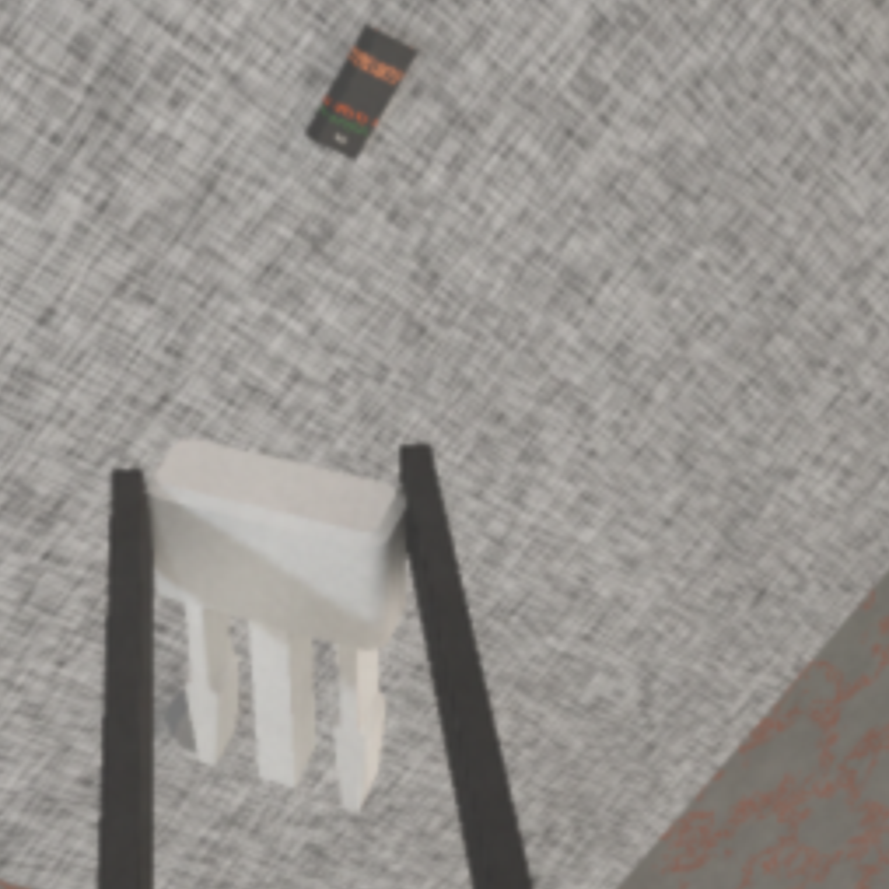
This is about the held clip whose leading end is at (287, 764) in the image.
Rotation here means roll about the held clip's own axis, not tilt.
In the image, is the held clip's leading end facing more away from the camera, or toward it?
away
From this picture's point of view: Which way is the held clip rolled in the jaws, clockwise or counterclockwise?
clockwise
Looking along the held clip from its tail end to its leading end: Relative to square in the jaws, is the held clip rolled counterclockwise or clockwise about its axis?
clockwise
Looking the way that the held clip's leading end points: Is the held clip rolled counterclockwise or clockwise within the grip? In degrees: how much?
clockwise, 25°
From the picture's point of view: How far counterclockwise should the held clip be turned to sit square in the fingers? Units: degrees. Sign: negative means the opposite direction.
25
